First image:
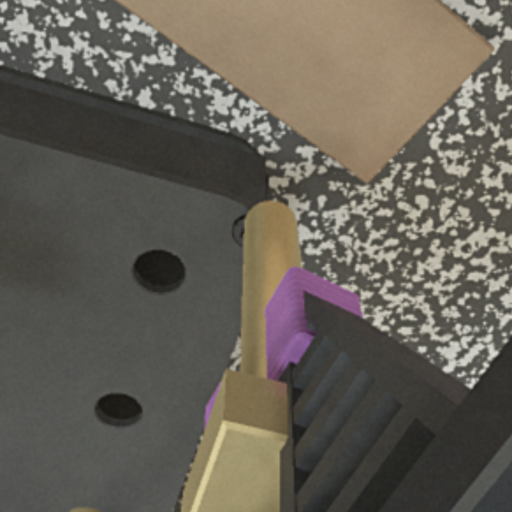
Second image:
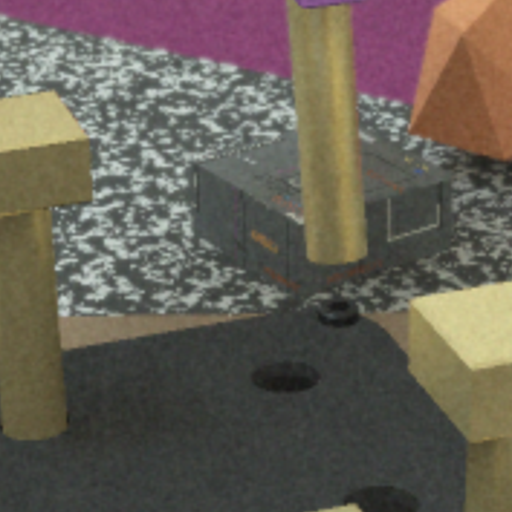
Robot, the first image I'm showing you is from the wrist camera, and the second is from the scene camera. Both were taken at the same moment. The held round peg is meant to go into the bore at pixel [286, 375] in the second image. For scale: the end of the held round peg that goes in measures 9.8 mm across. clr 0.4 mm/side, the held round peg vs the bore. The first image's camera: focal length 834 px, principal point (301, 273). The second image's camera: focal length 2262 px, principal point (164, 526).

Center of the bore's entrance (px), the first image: (159, 272)
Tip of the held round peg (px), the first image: (270, 225)
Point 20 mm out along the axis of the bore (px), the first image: (147, 335)
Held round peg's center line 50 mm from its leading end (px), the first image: (277, 380)
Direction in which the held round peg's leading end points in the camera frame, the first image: [-0.05, -0.45, 0.89]
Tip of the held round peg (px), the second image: (337, 253)
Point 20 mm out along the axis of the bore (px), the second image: (284, 258)
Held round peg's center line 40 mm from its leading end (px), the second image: (319, 9)
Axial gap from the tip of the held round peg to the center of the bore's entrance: 8.0 mm
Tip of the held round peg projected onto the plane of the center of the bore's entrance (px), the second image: (337, 298)
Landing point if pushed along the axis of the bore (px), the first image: (270, 203)
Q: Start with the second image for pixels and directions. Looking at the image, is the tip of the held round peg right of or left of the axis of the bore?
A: Right
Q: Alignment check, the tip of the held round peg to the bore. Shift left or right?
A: Left
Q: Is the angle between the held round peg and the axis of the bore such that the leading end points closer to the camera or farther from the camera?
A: Closer
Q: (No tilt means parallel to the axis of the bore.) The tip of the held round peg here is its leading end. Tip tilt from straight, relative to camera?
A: 7° toward the camera.
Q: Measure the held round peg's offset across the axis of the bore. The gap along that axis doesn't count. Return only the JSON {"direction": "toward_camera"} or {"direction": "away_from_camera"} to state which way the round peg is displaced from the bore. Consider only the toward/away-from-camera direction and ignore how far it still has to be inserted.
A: {"direction": "away_from_camera"}
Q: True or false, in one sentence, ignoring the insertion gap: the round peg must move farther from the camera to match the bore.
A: False, it must not move farther from the camera.
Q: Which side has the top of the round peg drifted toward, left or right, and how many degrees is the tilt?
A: Left, 4°
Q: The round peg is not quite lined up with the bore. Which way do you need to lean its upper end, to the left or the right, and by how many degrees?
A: To the right, 4°
